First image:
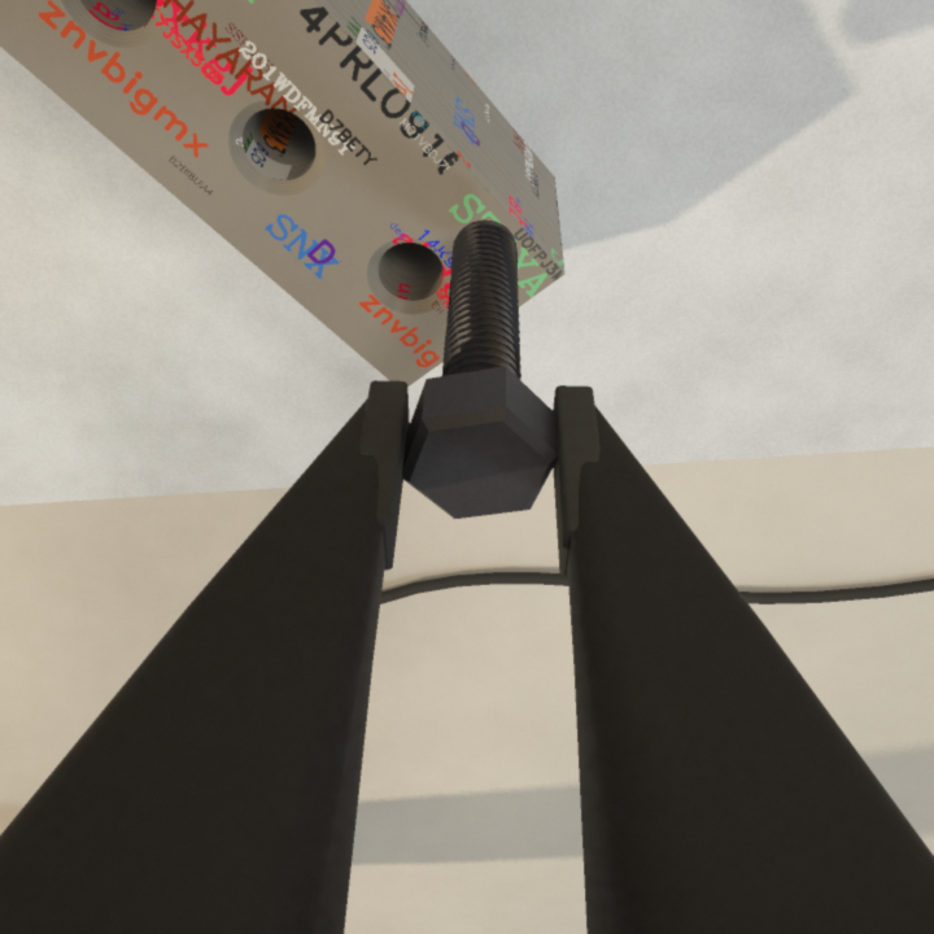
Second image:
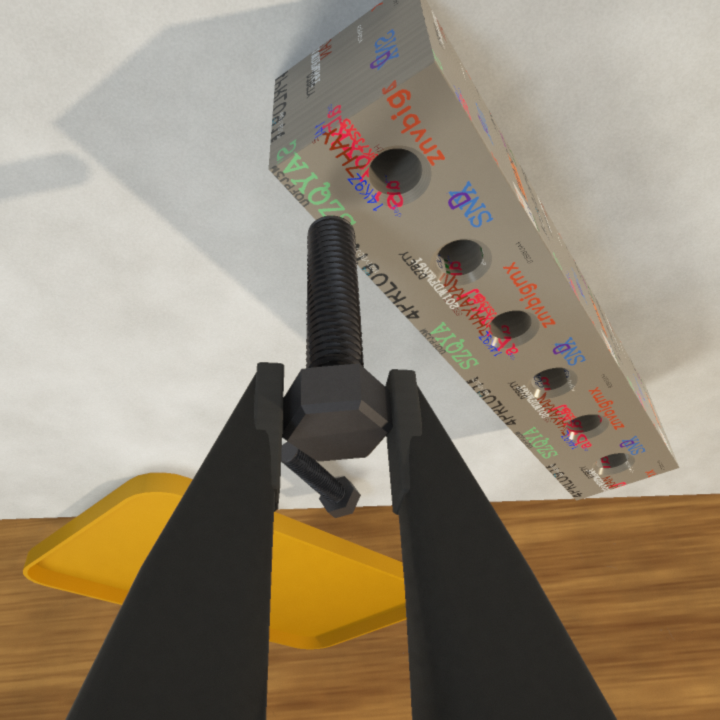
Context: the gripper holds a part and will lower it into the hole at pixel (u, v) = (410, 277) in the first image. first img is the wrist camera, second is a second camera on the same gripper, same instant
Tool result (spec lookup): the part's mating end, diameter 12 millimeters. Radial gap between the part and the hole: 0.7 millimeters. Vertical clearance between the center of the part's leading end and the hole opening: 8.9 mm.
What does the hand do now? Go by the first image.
Move the part 13.7 mm left and 13.0 mm away from the camera. Then push it straight in.
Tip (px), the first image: (485,248)
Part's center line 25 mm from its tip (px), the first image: (482,325)
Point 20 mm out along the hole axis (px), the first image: (401,334)
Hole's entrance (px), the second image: (396,177)
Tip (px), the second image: (331,233)
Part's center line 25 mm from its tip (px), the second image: (333,306)
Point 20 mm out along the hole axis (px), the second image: (403,229)
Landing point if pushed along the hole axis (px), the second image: (330,211)
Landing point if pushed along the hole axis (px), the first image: (485,225)
